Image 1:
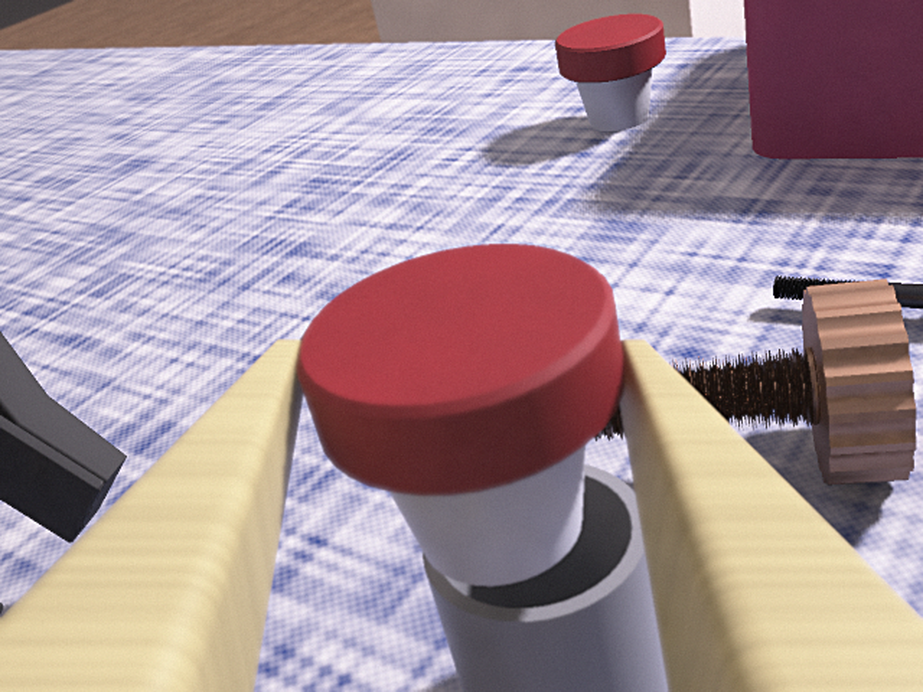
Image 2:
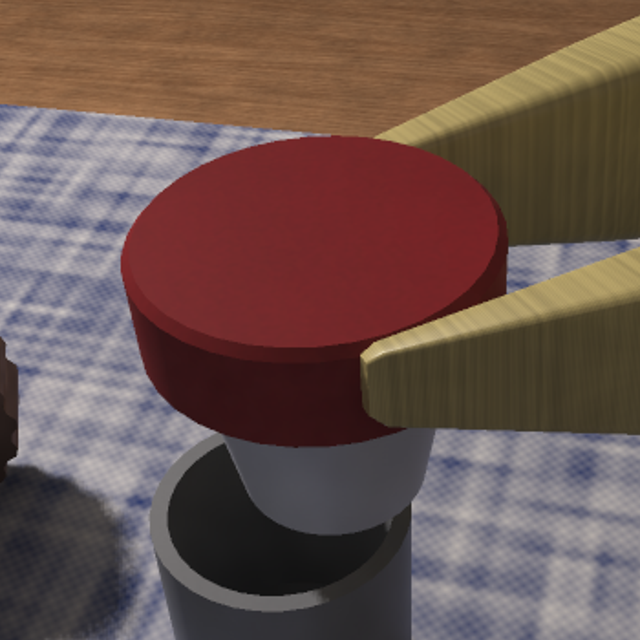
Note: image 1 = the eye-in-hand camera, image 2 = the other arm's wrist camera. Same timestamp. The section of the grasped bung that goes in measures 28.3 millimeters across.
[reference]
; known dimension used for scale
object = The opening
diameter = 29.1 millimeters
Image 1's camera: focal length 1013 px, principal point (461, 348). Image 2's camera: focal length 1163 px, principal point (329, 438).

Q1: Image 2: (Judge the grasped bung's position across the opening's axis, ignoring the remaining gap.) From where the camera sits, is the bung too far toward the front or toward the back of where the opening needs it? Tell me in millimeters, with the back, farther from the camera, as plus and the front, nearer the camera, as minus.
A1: -1.8 mm

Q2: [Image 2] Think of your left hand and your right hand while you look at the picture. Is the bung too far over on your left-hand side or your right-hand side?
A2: It's too far over on the right-hand side.

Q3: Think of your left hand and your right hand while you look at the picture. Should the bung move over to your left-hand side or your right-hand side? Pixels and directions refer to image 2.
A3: It should move over to the left-hand side.

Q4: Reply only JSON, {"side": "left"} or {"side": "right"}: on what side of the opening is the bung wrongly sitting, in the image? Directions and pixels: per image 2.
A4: {"side": "right"}
